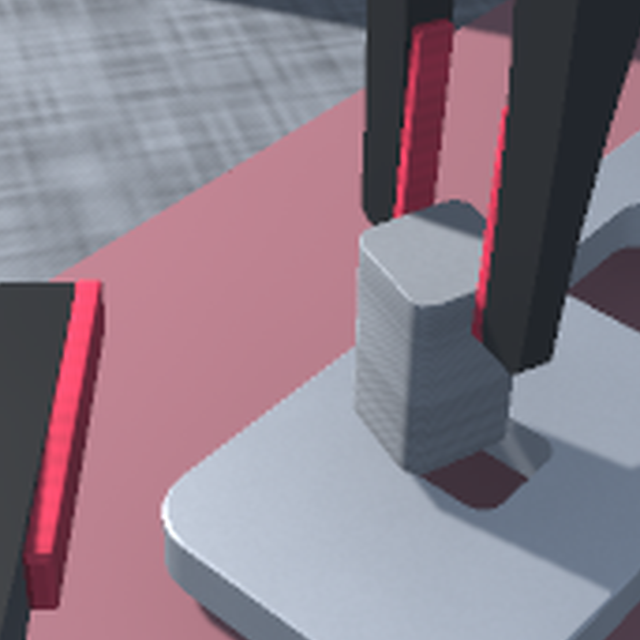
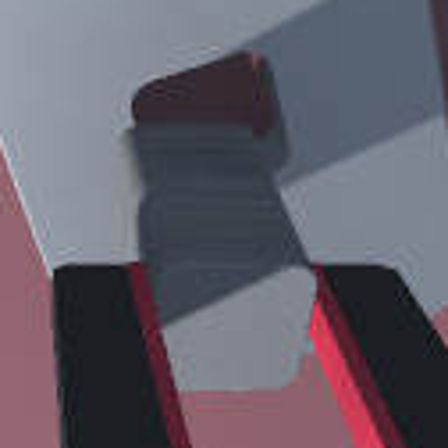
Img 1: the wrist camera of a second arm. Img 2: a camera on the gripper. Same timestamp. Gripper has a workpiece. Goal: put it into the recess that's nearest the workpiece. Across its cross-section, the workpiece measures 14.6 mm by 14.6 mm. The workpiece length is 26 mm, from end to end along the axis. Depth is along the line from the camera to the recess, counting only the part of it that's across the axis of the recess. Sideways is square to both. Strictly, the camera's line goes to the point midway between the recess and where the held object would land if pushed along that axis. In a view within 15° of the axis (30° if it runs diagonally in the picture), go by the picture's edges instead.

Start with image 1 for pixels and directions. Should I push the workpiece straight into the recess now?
Not yet. Swing the workpiece's rear end 2° to the far side, pivoting on its leading end. Roll it 20° counterclockwise, as seen from its rear end. Shift the workpiece 5.5 mm right. Then push it straight in.
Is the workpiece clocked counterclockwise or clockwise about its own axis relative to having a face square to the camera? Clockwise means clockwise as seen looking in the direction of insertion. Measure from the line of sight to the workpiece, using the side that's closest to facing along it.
counterclockwise
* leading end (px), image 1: (429, 418)
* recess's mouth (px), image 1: (472, 450)
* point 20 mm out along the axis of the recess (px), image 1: (491, 322)
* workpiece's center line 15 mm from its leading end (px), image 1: (436, 325)
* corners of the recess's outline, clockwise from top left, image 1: (381, 451), (459, 387), (562, 448), (486, 518)
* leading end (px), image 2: (181, 181)
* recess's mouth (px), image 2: (211, 129)
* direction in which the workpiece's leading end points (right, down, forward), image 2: [-0.01, -0.58, 0.81]
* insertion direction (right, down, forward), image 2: [0.00, -0.55, 0.84]
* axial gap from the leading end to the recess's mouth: 4.0 mm
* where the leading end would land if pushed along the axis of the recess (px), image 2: (175, 164)
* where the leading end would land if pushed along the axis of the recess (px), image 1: (426, 442)
